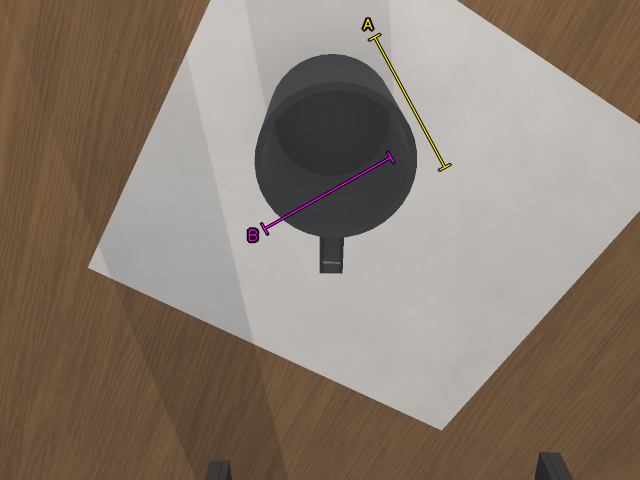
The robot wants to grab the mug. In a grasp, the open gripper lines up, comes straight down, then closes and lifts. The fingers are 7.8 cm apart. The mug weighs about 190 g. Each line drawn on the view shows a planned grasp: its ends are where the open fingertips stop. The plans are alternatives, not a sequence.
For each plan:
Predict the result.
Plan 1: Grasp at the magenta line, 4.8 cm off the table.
A finger hits the mug on the way in.
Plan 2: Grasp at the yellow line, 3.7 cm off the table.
A finger catches its edge, and pushes it aside.
